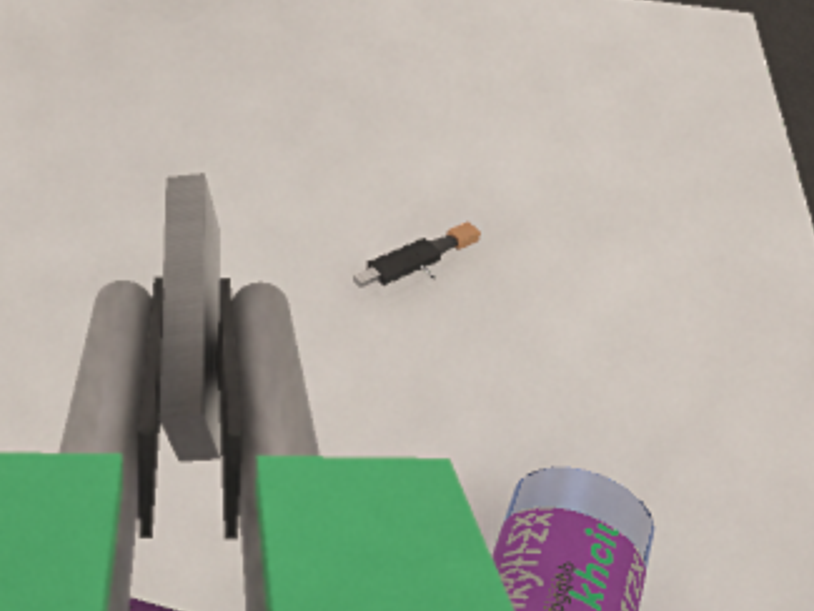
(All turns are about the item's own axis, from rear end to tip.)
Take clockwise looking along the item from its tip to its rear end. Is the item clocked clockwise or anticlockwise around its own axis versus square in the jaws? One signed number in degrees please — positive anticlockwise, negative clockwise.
-11
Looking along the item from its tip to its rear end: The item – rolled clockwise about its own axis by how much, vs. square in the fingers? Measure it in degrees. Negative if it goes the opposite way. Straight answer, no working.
11
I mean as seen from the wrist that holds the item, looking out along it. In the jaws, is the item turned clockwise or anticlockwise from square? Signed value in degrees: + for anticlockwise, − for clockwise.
11
